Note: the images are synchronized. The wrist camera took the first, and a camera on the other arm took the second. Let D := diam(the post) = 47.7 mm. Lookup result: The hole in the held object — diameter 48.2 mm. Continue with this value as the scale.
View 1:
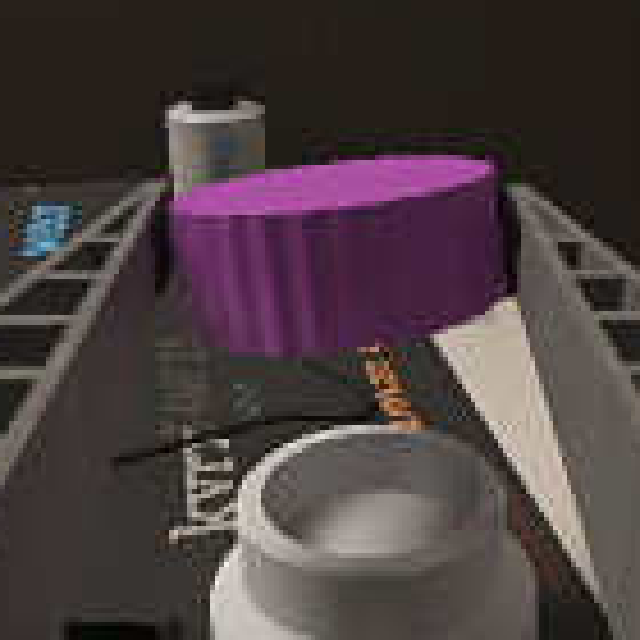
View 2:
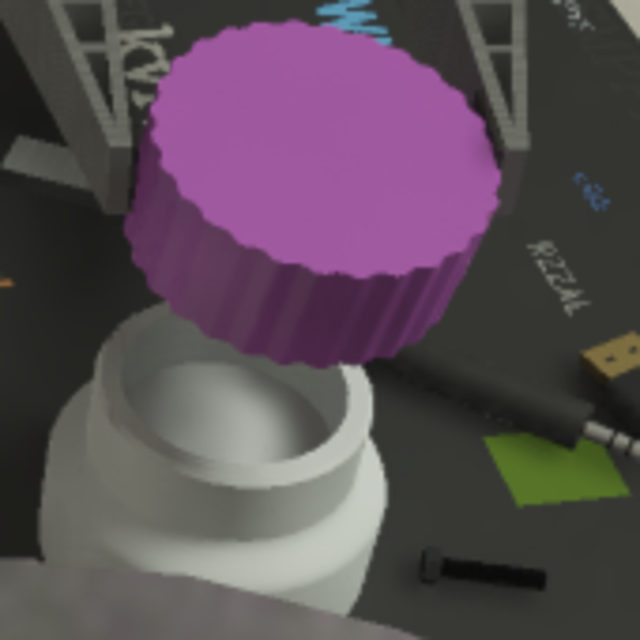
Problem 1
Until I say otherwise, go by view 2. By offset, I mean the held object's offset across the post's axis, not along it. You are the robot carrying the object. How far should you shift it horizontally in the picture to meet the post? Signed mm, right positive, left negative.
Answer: -4 mm
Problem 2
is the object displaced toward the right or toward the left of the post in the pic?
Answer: toward the right
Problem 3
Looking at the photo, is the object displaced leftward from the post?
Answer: No
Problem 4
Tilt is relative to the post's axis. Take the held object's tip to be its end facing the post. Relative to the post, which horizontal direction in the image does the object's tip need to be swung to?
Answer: Right
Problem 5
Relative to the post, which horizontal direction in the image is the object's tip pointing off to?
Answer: Left
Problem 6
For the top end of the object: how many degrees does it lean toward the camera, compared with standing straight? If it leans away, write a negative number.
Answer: +6.9°
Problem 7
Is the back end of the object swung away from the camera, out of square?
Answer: No
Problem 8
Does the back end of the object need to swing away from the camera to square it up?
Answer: Yes
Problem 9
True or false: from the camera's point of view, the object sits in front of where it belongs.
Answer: True
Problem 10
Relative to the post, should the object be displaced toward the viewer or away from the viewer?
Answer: Away from the viewer
